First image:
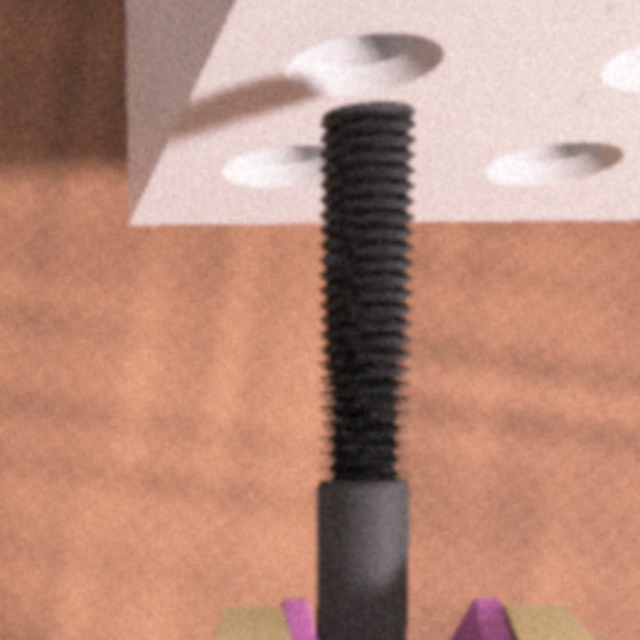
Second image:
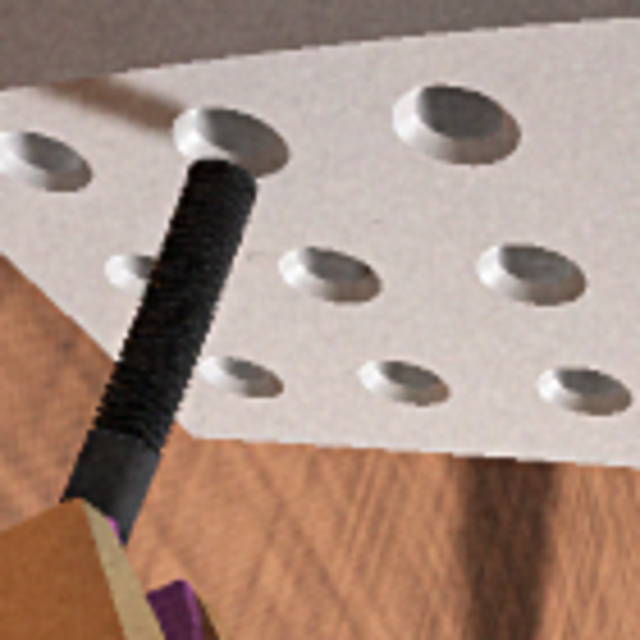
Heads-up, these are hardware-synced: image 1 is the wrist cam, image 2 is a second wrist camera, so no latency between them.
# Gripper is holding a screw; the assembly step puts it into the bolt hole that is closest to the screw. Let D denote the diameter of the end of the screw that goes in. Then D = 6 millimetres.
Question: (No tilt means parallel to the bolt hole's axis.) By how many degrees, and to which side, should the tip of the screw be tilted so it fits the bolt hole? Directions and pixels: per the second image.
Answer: 6° to the left

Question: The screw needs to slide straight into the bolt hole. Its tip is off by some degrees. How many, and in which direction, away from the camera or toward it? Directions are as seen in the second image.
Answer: 4 degrees, toward the camera.
